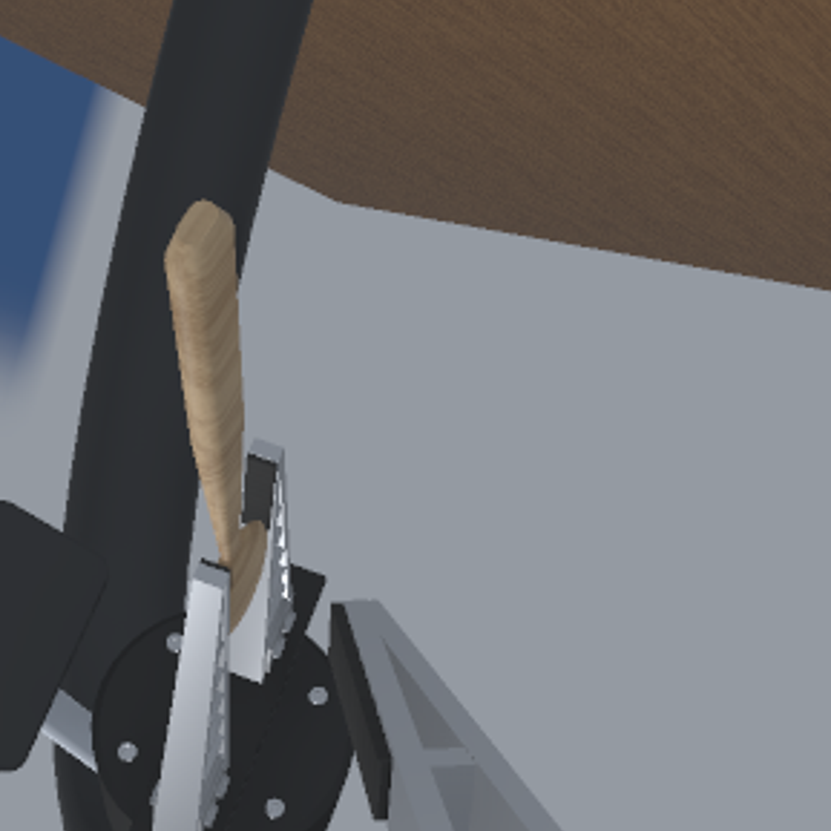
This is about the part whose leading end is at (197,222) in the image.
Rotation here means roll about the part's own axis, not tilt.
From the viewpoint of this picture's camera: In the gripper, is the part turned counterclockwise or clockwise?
Clockwise
